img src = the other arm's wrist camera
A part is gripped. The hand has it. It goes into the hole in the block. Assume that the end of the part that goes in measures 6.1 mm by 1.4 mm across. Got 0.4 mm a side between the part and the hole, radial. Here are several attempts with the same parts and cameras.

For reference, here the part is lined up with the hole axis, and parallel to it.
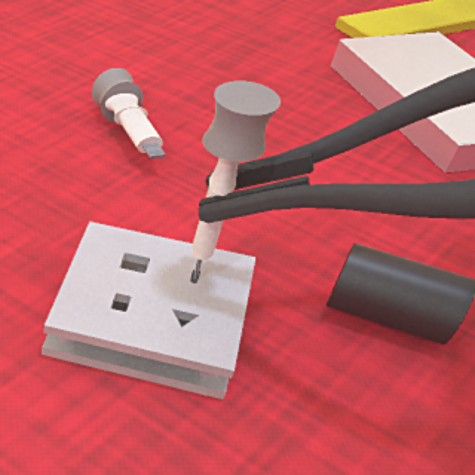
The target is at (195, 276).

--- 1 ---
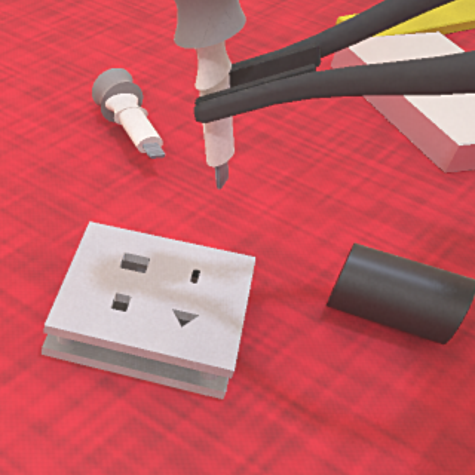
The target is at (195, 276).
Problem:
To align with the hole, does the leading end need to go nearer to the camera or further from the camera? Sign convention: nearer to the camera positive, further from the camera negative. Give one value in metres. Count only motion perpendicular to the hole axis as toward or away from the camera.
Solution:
0.0031
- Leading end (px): (222, 183)

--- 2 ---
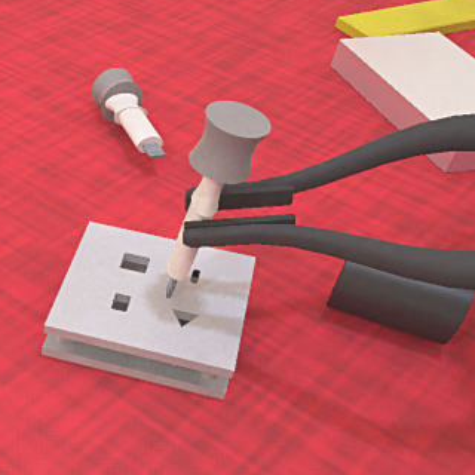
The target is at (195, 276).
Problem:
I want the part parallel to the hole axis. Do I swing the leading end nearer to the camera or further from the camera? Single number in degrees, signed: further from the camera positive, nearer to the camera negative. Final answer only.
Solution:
2
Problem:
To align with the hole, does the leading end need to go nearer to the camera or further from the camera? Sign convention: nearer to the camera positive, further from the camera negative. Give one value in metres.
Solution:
-0.0107
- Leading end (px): (168, 292)

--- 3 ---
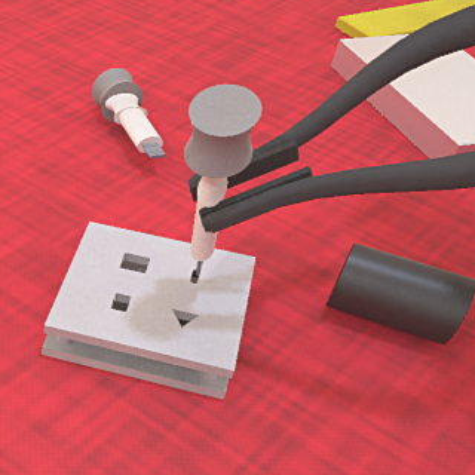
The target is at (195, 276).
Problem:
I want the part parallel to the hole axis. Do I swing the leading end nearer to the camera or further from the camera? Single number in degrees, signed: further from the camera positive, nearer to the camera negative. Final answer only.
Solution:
-13
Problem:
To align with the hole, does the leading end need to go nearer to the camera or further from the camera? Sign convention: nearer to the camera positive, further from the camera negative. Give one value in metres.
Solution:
-0.0056
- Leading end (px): (199, 268)
